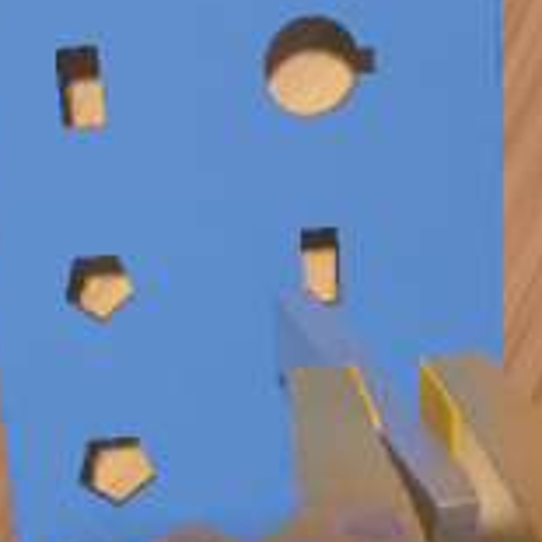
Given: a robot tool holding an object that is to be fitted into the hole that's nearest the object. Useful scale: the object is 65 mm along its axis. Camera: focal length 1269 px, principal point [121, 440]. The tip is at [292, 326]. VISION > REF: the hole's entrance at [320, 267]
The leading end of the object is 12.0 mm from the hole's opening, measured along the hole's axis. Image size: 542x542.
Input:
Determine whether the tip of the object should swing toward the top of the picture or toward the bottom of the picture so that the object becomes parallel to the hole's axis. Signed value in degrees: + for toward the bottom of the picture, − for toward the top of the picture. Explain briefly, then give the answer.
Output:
Tip at [292, 326]
50 mm back along its center line: [409, 483]
If it were straight, that would be at [343, 414]
The difference has a component of 71.5 px toward the bottom of the picture
At about 8.72 px/mm, that's 71.5 / 8.72 = 8.2 mm
Its rear end leans asin(8.2 / 50) = 9° that way, so its tip points toward the top of the picture
=> +9

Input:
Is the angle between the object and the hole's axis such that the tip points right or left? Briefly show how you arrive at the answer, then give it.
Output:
Tip at [292, 326]
50 mm back along its center line: [409, 483]
If it were straight, that would be at [343, 414]
The difference has a component of 72.4 px right
At about 9.11 px/mm, that's 72.4 / 9.11 = 7.9 mm
Its rear end leans asin(7.9 / 50) = 9° that way, so its tip points left
=> left

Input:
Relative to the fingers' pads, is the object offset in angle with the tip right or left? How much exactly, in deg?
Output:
8 degrees left

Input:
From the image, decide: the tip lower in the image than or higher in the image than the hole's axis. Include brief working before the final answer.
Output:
Tip at [292, 326], hole at [320, 267]
Gap along the axis ≈ 12.0 mm
Pushed straight in, it lands at [283, 312]
Its miss has a component of 44.8 px toward the bottom of the picture
Scale that way ≈ 6.42 px/mm
Offset = 44.8 / 6.42 = 7.0 mm
=> lower

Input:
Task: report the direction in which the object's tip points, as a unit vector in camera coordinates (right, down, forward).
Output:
[-0.14, -0.43, 0.89]
